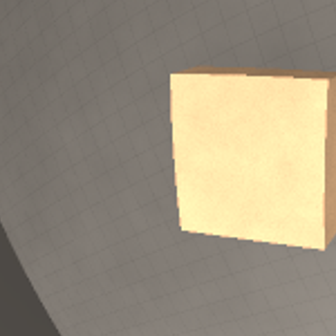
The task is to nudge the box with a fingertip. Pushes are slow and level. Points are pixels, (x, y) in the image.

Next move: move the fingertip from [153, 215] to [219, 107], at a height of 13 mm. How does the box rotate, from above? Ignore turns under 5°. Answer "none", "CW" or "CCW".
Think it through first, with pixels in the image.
In the image, it goes mostly up.
The center of mass is at [255, 153].
The push's line passes left of the center of mass.
Pushing up, left of the center of mass, turns it clockwise.
Answer: CW
